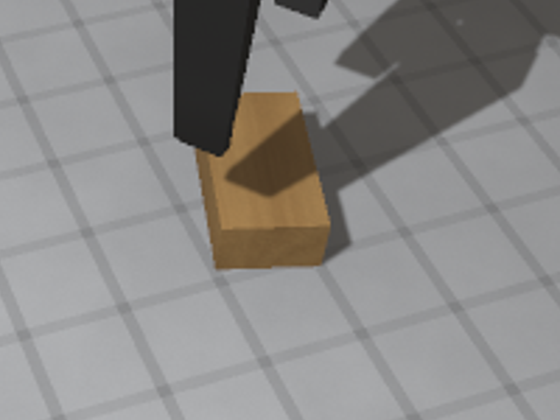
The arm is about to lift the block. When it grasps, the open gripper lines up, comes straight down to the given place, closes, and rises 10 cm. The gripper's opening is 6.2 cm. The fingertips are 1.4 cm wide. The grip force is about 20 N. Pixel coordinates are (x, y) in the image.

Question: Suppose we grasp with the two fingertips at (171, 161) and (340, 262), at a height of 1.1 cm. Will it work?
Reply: Yes
